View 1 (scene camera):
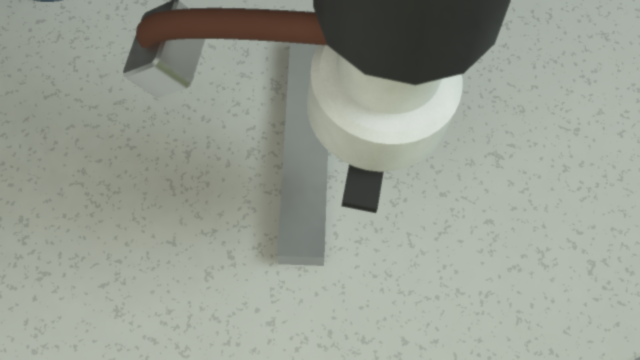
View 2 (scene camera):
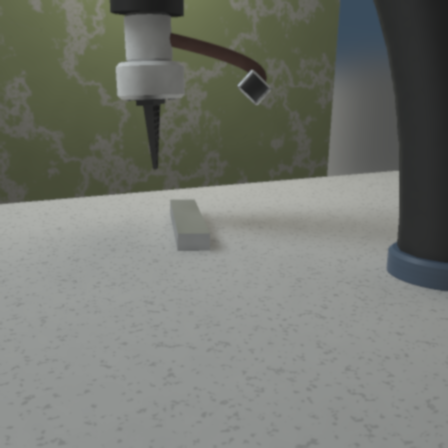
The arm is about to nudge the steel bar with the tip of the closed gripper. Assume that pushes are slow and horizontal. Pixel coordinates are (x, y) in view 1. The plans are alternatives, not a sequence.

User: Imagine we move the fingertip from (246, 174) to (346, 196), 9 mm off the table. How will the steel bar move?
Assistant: It slides, and turns counterclockwise by about 30° (seen from above).

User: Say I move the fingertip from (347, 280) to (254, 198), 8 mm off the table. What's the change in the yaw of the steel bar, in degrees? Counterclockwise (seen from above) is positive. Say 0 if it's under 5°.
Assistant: -29

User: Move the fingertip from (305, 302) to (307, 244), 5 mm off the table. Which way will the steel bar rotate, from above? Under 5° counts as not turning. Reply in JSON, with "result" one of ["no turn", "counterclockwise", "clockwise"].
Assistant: {"result": "no turn"}

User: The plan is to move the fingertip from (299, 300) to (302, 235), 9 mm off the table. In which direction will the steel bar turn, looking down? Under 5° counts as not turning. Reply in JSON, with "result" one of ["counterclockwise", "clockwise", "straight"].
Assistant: {"result": "straight"}

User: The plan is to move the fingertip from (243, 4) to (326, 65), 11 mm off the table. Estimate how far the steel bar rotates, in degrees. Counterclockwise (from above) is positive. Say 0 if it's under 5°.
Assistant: -16

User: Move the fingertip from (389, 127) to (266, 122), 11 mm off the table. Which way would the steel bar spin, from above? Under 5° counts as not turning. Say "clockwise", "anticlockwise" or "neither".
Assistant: anticlockwise
